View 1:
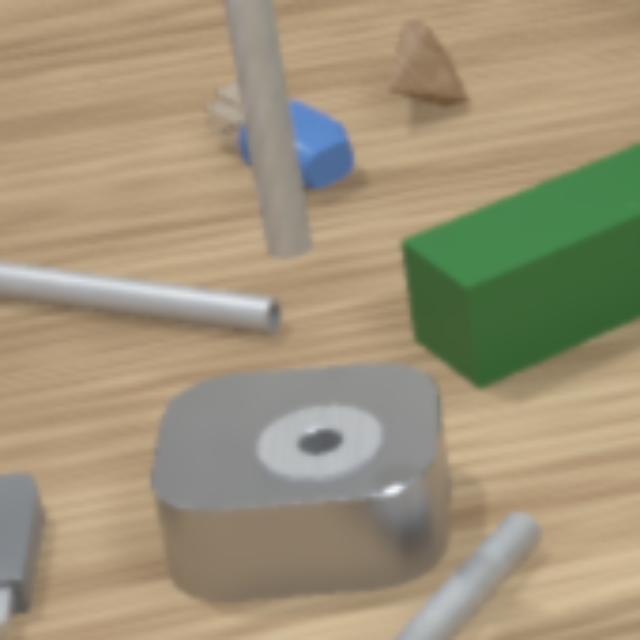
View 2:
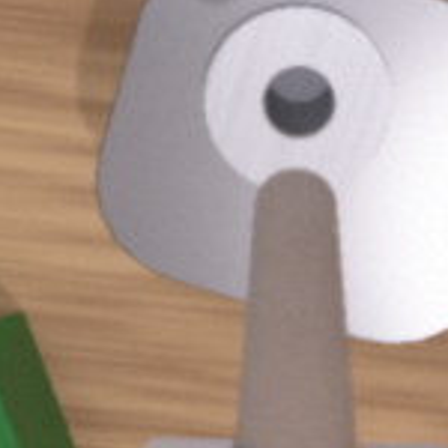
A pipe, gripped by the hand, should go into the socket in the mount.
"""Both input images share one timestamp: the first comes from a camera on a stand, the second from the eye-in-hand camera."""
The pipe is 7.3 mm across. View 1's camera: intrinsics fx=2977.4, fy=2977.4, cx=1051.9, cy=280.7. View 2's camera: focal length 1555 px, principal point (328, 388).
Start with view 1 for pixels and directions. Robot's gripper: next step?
It's lined up and straight, so guide it straight in.

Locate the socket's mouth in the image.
(320, 440)

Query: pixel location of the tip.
(289, 247)

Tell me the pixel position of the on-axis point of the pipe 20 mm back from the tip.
(271, 139)

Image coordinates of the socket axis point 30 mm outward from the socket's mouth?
(296, 290)

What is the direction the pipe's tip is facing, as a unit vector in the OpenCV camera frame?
[0.01, 0.84, 0.54]

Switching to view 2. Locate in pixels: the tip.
(295, 208)

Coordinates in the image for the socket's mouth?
(298, 102)

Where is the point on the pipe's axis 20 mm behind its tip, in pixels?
(295, 288)

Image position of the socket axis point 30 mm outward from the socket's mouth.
(297, 180)

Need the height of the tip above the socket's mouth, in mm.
38.3

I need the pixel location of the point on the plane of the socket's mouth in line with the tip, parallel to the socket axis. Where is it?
(298, 103)

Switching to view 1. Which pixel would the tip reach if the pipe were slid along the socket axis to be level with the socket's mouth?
(320, 440)
